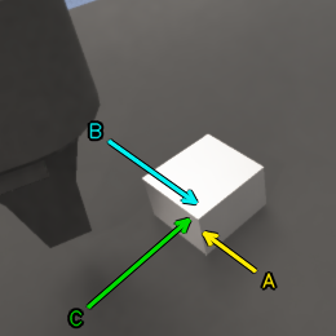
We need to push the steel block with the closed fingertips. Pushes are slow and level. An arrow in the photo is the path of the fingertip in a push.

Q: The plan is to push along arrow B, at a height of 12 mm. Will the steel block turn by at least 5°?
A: Yes
